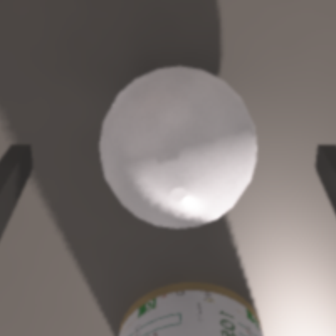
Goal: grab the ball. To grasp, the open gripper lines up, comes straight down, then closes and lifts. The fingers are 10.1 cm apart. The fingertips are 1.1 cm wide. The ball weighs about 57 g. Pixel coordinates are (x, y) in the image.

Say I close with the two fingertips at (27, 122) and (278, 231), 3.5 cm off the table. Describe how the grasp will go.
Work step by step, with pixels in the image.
Way in: clear.
The fingers overlap it by 2.0 cm from their tips.
Width at the pads: 5.1 cm
Once gripped, the pads press on it about 20° from head-on.
Weight: about 57 g
Center of mass: (178, 143), 1.3 cm horizontally from the middle of where it's gripped
The pads can hold that.
Answer: It's held firmly, and lifts cleanly.
